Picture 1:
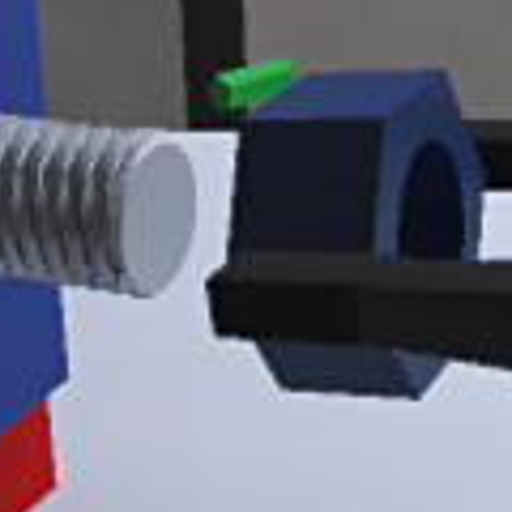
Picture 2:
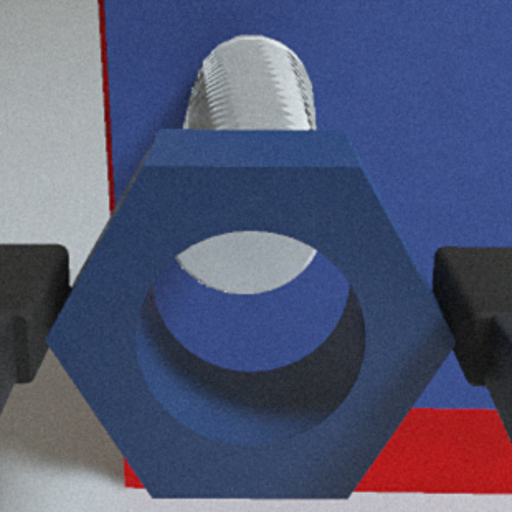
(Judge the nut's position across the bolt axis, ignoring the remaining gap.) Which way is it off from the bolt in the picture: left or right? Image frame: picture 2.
Right
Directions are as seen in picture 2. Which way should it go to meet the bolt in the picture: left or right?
Left
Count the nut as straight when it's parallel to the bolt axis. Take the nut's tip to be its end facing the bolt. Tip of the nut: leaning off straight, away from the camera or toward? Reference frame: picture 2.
Away
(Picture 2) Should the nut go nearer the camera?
No
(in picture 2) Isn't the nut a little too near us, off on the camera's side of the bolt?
Yes
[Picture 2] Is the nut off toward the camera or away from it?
toward
